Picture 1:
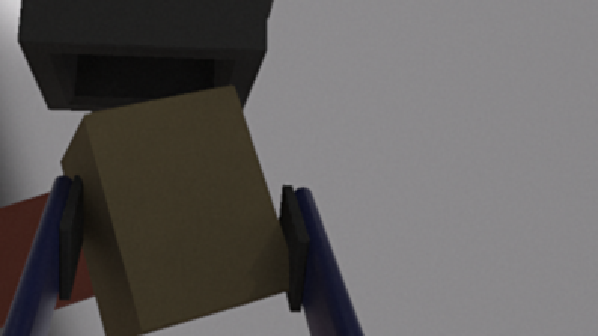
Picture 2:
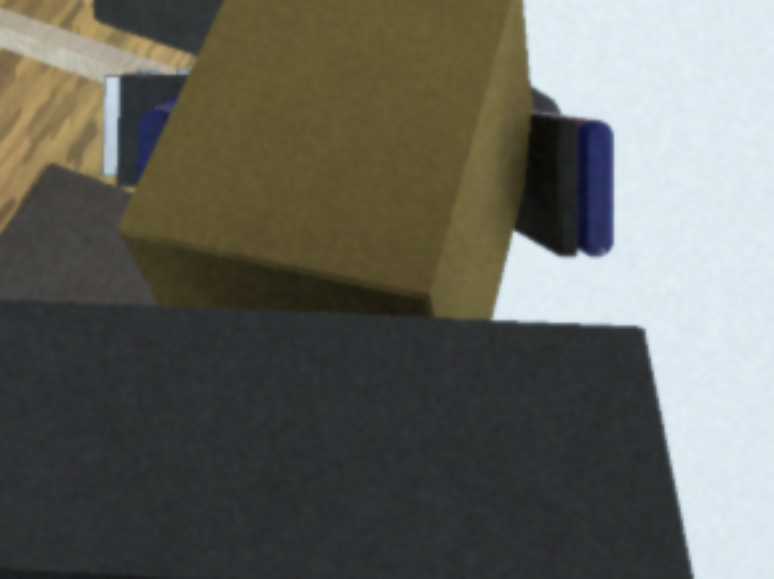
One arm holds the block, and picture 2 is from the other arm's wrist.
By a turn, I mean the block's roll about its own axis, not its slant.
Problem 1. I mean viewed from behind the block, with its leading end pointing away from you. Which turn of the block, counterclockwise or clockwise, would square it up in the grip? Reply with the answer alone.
counterclockwise
